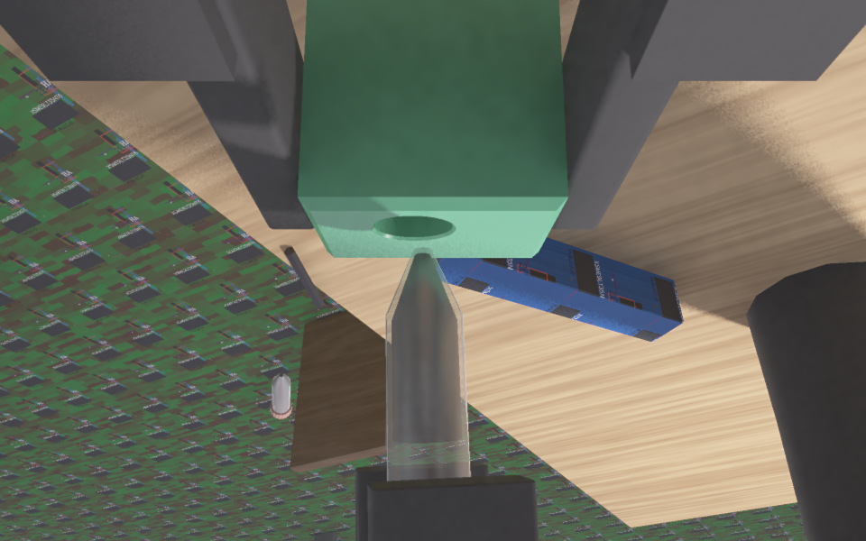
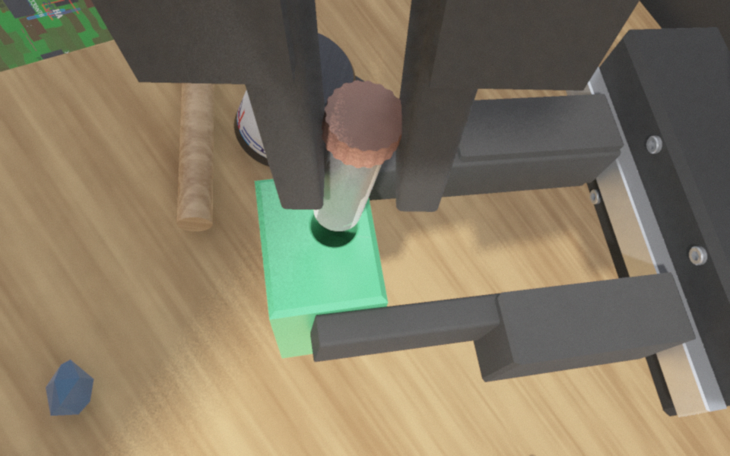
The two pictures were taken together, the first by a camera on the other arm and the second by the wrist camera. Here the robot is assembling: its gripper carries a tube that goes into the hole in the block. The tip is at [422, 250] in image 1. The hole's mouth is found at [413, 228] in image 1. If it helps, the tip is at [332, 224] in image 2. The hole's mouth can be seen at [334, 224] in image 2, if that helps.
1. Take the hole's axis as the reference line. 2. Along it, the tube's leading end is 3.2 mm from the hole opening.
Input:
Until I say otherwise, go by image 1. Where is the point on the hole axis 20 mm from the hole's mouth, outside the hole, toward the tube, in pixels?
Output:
[412, 362]

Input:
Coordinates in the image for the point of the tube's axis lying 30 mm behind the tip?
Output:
[428, 456]

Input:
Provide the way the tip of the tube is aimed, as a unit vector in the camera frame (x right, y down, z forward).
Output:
[-0.03, -0.94, 0.33]

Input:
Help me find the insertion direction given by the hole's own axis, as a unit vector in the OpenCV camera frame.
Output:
[0.00, -0.97, 0.24]

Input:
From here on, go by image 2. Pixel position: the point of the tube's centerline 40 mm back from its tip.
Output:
[357, 144]

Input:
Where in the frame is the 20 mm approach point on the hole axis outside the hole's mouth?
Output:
[335, 189]

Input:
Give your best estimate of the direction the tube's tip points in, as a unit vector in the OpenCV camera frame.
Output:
[-0.16, 0.37, 0.92]

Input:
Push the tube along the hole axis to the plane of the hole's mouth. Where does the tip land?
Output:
[332, 229]

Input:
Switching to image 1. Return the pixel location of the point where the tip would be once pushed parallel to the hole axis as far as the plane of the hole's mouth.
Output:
[422, 230]

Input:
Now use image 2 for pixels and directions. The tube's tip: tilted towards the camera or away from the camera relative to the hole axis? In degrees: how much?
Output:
away, 1°

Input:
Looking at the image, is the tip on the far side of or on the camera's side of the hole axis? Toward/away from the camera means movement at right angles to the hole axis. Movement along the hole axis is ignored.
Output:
camera's side

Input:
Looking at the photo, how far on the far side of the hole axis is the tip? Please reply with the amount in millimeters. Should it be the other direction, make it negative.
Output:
-1.4

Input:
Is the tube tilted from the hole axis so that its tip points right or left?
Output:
left

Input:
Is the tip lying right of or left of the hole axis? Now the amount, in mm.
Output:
left, 0.4 mm
